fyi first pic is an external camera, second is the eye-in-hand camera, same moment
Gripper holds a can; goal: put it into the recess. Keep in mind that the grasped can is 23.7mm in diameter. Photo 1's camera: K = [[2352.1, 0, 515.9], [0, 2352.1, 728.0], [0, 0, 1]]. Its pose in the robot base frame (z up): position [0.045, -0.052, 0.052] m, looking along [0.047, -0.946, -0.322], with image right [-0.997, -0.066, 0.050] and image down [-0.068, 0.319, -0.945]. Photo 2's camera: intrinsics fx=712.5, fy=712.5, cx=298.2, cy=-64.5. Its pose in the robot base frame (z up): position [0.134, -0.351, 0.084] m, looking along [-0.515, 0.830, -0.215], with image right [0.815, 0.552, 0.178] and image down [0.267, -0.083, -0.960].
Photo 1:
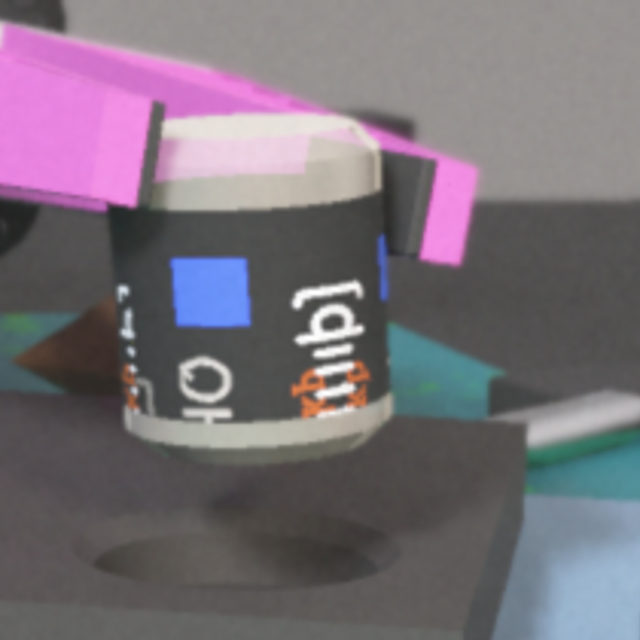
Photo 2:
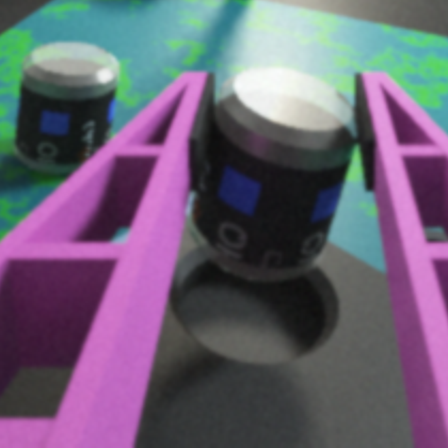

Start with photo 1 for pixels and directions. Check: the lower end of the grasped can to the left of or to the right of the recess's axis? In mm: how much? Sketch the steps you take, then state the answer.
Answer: Leading end at (260, 438), recess at (237, 546)
Gap along the axis ≈ 10.0 mm
Pushed straight in, it lands at (259, 546)
Its miss has a component of 21.9 px to the right
Scale that way ≈ 11.05 px/mm
Offset = 21.9 / 11.05 = 2.0 mm
=> 2.0 mm right

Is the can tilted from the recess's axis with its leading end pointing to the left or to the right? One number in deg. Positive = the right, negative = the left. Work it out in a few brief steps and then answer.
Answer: Leading end at (260, 438)
20 mm back along its center line: (246, 212)
If it were straight, that would be at (264, 211)
The difference has a component of 17.9 px to the left
At about 11.58 px/mm, that's 17.9 / 11.58 = 1.5 mm
Its tail end leans asin(1.5 / 20) = 4° that way, so its leading end points to the right
=> 4

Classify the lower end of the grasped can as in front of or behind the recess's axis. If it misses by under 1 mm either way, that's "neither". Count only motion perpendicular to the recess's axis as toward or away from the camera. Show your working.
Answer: Photo 1: leading end at (260, 438), recess at (237, 546)
Photo 2: leading end at (253, 238), recess at (254, 293)
Let g be the gap along the axis, d the offset away from photo 1's camera, and s the offset to the right in photo 1
s ≈ 2.0 mm
In photo 1 it looks 9.7 mm out along the axis: 0.97 g + 0.25 d = 9.7
In photo 2 it looks 8.0 mm out along the axis: 0.78 g - 0.59 d + 0.22 s = 8.0
Solving: g = 9.9 mm, d = 0.3 mm
=> neither

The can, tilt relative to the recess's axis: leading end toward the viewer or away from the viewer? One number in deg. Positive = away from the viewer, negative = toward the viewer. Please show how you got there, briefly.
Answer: If it were straight, the can would be seen about 78° from end-on
It's seen about 77° from end-on
Its tail end leans 78 - 77 = 1° toward the viewer, so its leading end points away from the viewer
=> 1
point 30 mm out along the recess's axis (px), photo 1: (241, 211)
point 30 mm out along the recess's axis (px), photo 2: (284, 137)
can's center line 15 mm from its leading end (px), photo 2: (275, 162)
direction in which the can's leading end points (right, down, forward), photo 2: [-0.25, 0.94, 0.23]
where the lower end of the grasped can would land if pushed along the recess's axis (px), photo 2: (244, 288)
